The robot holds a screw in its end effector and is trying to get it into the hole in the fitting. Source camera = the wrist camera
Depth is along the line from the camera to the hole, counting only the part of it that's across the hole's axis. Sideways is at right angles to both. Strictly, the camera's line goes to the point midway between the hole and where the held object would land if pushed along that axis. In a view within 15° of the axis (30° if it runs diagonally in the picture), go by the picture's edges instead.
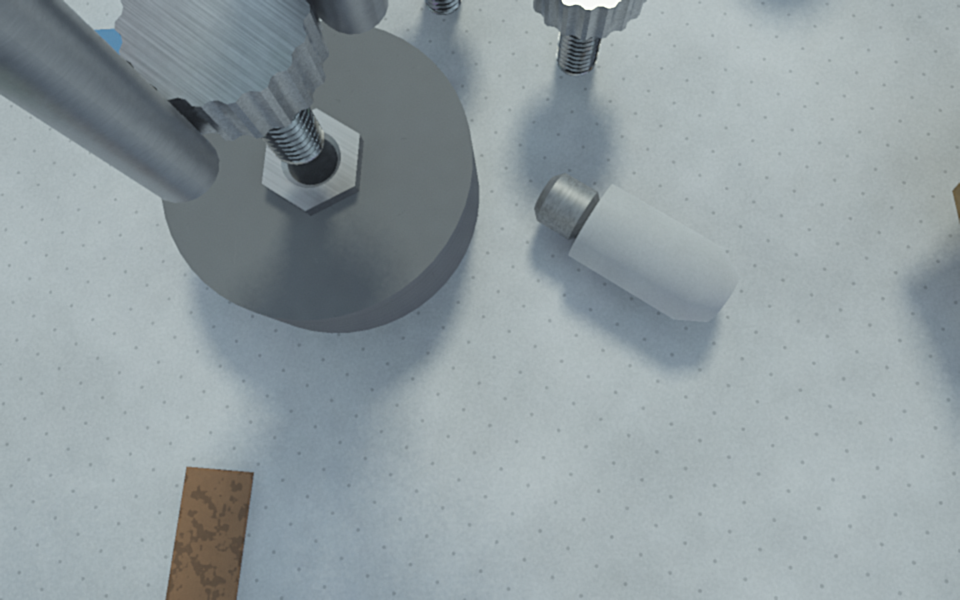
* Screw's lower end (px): (298, 140)
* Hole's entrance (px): (310, 158)
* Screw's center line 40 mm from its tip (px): (213, 18)
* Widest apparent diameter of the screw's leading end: 53 px
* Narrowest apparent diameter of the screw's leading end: 48 px
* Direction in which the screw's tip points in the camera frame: [0.00, 0.18, 0.98]
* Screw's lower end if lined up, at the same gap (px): (291, 135)
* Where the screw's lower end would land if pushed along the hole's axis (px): (317, 163)
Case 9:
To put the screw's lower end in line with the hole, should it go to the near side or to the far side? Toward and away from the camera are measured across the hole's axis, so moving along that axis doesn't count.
Far side
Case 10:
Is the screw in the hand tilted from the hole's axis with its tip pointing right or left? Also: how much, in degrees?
Left, 3 degrees
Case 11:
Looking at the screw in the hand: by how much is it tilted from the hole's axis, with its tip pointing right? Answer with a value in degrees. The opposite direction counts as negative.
-3
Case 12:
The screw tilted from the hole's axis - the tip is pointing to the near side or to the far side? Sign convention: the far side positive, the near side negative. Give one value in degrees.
2
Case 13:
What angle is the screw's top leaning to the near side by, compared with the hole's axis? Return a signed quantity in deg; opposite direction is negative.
2
